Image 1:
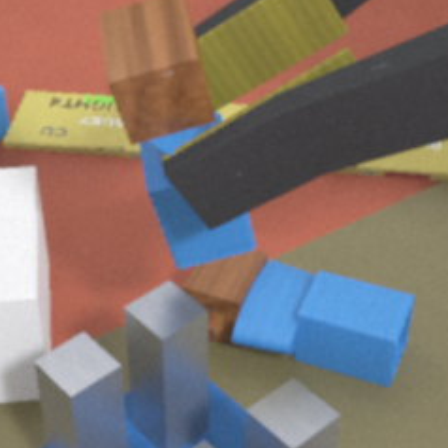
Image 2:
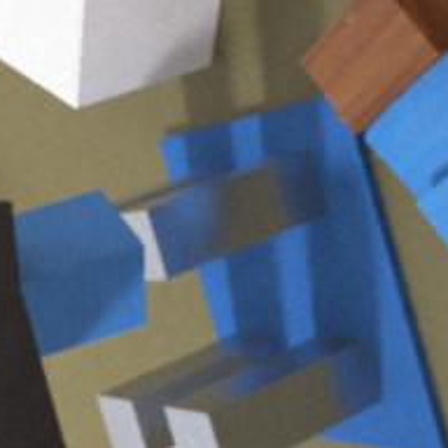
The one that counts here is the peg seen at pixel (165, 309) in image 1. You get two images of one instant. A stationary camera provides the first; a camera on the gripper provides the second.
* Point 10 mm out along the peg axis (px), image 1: [164, 275]
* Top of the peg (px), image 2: [135, 247]
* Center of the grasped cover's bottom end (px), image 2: [122, 256]
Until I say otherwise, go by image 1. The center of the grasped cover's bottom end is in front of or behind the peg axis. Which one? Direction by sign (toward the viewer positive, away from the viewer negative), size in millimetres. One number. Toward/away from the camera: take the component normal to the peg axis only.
-10.8
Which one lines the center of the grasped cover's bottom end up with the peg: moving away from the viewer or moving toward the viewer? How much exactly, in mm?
Toward, 10.8 mm
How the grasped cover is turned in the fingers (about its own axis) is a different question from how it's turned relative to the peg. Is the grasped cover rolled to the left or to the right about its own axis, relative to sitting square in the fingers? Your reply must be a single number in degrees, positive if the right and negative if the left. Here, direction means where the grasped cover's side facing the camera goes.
-1.2
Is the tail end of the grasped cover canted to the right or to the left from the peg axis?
Left
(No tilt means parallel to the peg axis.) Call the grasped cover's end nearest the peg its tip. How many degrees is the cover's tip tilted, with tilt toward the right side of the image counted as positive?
12.4°
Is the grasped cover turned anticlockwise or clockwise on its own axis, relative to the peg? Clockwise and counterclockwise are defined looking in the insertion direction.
Clockwise
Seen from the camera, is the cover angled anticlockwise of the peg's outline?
No
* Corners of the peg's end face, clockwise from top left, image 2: [106, 216], [146, 210], [167, 279], [125, 280]
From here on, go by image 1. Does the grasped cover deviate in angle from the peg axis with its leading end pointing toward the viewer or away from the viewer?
Away
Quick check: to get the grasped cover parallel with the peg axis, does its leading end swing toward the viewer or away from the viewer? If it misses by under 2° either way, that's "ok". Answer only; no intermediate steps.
Toward
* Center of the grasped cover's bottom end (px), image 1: [210, 230]
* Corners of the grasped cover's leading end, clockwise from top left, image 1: [166, 211], [243, 191], [257, 250], [176, 271]
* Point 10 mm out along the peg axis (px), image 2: [91, 264]
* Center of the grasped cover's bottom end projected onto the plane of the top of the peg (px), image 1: [210, 274]
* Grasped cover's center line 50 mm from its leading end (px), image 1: [152, 55]
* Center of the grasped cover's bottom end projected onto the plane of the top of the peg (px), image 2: [182, 232]
